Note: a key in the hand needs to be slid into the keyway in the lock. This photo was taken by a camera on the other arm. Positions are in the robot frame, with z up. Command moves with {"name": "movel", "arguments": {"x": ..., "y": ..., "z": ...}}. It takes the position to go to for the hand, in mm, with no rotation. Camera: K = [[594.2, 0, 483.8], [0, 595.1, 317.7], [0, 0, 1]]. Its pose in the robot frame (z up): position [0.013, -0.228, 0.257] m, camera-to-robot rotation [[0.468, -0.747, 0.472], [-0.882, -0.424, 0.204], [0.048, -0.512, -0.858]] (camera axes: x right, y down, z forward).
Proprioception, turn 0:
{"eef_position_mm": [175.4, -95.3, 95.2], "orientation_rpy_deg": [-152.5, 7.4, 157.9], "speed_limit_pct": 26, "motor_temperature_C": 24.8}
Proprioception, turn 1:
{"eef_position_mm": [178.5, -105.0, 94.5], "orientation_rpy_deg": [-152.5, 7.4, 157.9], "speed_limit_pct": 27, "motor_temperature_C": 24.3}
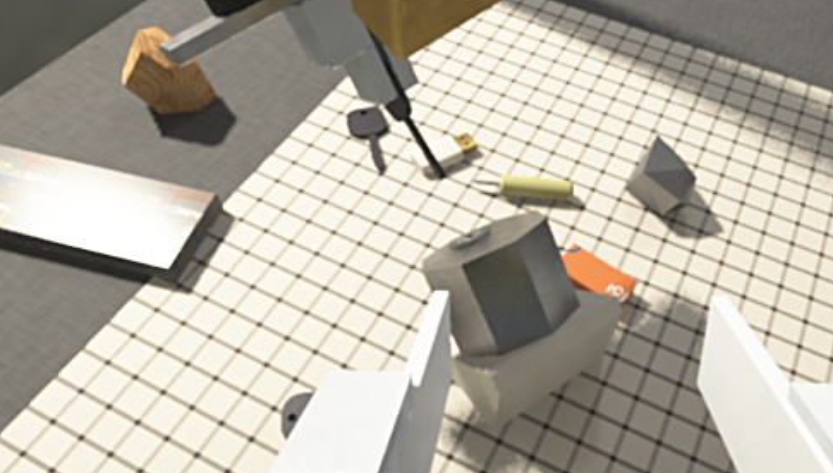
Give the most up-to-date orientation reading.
[-152.5, 7.4, 157.9]
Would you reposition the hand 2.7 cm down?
{"name": "movel", "arguments": {"x": 178.5, "y": -105.0, "z": 67.5}}
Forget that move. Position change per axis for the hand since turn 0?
[3.1, -9.7, -0.7]
